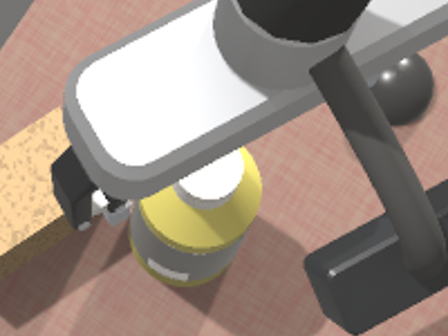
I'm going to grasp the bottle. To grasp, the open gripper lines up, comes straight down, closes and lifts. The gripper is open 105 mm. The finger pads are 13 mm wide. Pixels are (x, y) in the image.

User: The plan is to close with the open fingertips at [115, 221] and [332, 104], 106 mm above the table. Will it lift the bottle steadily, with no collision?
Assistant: Yes
